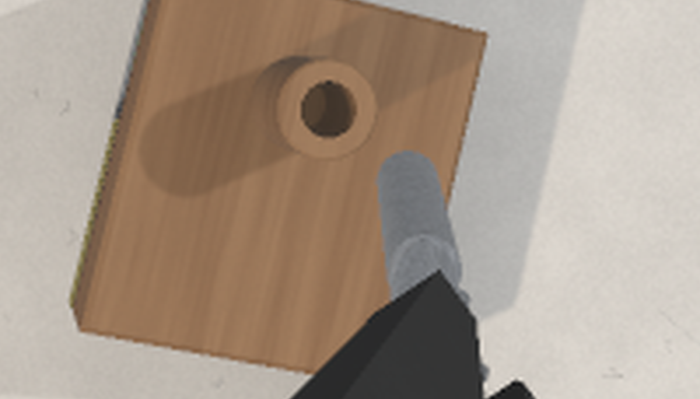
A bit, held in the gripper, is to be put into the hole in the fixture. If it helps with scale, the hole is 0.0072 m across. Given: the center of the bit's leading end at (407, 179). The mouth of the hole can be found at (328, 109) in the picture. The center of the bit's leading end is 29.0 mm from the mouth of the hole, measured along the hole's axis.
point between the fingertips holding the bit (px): (469, 363)
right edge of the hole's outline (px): (356, 109)
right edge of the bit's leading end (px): (431, 179)
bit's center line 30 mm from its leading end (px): (421, 258)
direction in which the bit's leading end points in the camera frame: [-0.08, -0.15, 0.98]
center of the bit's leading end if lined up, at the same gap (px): (384, 121)
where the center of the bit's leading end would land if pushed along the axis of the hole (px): (349, 159)
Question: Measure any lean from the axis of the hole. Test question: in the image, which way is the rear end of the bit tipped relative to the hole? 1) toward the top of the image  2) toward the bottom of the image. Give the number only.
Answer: 2
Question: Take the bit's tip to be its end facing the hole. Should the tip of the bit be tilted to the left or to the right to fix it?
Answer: The tip should be tilted to the left.
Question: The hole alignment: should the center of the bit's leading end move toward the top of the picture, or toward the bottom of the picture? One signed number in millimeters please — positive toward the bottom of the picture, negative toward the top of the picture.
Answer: -6.3
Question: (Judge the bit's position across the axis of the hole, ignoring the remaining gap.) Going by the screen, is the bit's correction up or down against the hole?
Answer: The correction is up on the screen.
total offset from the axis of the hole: 6.8 mm
